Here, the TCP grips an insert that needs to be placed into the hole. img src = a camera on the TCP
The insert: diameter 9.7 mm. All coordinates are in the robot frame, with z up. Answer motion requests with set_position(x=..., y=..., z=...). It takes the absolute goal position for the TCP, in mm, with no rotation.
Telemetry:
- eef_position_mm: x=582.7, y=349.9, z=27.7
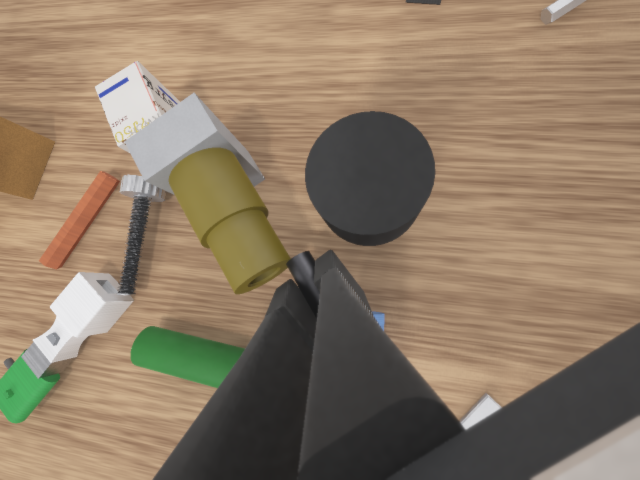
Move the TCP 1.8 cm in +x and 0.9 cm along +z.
set_position(x=600.7, y=349.9, z=36.7)
